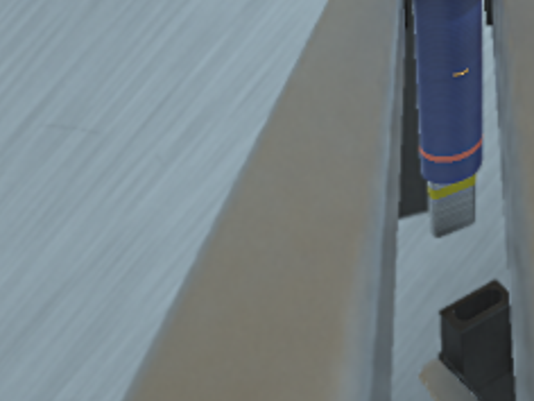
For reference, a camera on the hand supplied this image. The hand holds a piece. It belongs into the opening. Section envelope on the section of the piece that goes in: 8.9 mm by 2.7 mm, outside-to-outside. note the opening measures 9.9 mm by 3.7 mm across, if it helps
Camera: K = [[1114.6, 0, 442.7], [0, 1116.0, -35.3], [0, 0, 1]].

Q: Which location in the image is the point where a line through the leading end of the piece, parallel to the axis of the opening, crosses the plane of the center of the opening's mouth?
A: (455, 278)

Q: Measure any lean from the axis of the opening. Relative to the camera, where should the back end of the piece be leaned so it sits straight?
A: Away from the camera

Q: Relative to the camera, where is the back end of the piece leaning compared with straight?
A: Toward the camera

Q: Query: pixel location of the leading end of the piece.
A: (453, 226)

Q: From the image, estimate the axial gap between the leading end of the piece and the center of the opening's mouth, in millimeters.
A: 13.1 mm

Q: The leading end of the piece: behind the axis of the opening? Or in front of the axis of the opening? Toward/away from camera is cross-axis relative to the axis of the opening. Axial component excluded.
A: Behind

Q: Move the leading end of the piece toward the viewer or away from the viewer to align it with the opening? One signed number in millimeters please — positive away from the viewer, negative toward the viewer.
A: -6.2

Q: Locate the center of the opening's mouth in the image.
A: (478, 304)

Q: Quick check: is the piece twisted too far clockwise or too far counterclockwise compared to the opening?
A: clockwise

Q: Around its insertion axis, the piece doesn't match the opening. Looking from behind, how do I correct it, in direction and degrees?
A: Counter-clockwise by 9°

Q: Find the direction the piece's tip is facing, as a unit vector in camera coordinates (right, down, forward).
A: [0.02, 0.81, 0.59]

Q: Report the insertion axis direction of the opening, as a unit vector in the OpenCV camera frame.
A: [0.03, 0.86, 0.51]

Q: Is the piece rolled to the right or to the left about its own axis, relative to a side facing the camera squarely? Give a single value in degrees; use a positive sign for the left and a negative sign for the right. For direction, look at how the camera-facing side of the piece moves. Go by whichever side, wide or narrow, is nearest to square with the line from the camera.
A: -26

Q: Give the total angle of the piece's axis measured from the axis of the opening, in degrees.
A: 6°
